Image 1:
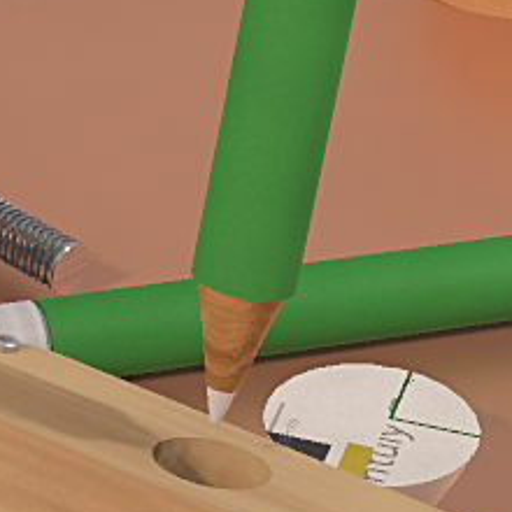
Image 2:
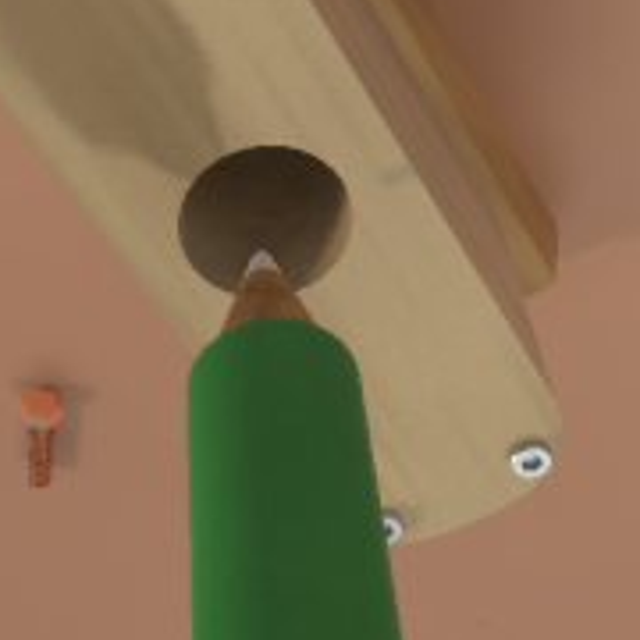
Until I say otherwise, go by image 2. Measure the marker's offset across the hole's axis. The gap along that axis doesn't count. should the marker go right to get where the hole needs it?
yes
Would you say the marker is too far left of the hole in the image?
Yes
